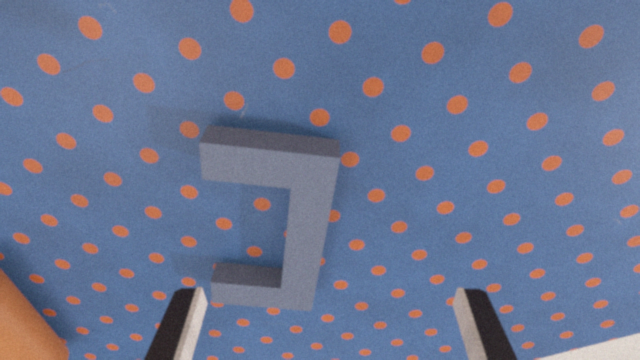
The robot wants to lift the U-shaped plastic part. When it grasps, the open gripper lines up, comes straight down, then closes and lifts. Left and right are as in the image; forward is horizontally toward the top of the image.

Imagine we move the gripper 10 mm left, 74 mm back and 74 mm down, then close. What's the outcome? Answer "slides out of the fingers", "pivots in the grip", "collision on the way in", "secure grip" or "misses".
secure grip
